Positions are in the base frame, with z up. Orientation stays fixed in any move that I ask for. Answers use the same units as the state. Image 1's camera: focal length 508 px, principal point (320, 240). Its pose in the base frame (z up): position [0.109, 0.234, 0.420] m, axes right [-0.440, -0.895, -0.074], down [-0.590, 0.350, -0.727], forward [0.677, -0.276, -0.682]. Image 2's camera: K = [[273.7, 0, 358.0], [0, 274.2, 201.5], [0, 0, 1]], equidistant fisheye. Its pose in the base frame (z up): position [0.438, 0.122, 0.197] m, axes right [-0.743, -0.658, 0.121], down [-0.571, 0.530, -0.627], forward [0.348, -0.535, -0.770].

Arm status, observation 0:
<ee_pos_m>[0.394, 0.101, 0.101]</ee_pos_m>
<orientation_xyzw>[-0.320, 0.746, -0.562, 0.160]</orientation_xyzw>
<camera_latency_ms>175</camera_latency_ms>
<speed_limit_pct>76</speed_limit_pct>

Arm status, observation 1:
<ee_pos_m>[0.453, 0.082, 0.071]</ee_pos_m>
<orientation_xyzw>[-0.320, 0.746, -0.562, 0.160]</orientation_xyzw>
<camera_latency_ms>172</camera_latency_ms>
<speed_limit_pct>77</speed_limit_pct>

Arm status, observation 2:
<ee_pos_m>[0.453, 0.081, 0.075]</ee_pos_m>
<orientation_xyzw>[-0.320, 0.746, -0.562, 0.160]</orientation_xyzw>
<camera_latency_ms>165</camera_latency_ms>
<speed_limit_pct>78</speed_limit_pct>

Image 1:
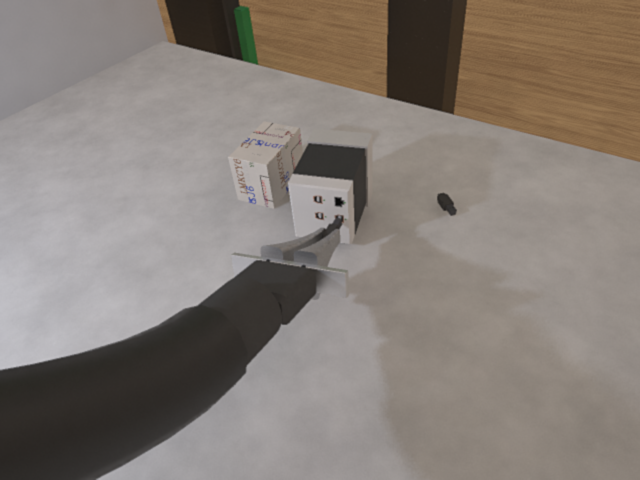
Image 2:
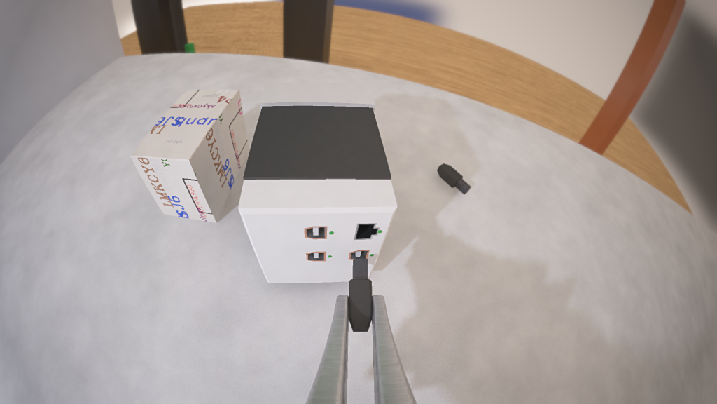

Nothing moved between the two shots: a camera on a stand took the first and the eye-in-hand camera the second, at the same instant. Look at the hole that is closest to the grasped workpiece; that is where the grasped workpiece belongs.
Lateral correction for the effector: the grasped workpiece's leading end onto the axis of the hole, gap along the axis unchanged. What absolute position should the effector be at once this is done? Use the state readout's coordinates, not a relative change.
[0.453, 0.081, 0.075]

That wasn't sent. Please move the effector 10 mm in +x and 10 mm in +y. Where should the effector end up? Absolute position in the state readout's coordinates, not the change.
[0.463, 0.091, 0.075]
